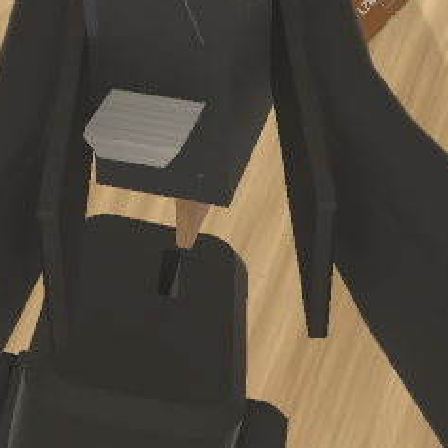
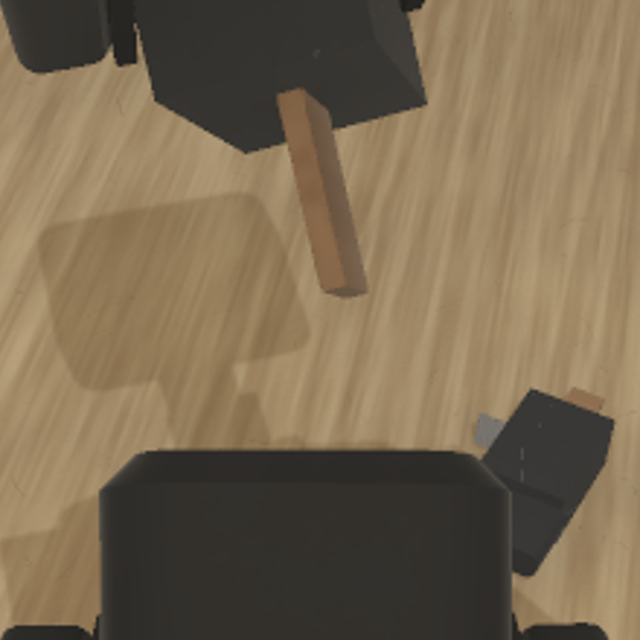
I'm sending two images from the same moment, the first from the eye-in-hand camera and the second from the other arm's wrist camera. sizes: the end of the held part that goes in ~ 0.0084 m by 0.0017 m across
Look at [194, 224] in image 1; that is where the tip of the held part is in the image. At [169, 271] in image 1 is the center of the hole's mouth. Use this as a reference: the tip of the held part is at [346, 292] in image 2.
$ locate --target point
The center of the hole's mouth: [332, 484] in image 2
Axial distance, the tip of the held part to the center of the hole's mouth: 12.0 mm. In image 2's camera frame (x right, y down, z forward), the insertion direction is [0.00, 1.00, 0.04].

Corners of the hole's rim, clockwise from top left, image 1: [163, 247], [181, 251], [176, 297], [156, 293]
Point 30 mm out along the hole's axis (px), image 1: [226, 58]
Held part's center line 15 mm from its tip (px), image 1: [193, 114]
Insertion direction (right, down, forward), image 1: [-0.25, 0.88, 0.39]
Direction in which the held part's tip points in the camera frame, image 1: [-0.03, 0.87, 0.50]
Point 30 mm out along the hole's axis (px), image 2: [330, 50]
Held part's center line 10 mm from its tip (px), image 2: [311, 138]
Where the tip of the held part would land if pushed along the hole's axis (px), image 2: [347, 475]
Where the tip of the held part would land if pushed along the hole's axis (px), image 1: [172, 307]
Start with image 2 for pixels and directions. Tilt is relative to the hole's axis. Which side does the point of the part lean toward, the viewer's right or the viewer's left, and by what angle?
The viewer's right, 12.8°
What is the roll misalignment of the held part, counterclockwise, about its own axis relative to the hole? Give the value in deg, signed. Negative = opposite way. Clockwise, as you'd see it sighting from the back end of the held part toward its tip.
-13.6
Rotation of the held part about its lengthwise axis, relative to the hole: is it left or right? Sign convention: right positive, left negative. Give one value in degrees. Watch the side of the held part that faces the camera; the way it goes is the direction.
-13.6
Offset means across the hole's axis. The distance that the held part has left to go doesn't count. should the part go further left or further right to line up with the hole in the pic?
further left
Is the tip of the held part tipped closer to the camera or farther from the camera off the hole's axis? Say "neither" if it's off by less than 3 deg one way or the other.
Farther
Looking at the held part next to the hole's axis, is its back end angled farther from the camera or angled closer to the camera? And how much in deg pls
6.0 deg closer
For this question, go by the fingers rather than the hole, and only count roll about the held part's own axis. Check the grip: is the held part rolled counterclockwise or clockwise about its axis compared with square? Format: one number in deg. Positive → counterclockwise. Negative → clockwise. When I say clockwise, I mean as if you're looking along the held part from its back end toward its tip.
-18.2
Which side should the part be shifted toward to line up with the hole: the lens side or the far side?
the far side
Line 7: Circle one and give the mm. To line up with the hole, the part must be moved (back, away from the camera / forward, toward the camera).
Back, away from the camera, 6.4 mm
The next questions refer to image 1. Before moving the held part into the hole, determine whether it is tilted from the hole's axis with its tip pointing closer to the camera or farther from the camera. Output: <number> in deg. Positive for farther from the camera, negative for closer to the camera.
6.9
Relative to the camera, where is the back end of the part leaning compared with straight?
Toward the camera
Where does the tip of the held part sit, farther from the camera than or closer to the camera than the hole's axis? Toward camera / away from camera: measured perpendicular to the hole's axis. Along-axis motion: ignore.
Closer
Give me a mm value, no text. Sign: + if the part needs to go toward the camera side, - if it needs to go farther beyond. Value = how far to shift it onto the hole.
-6.3
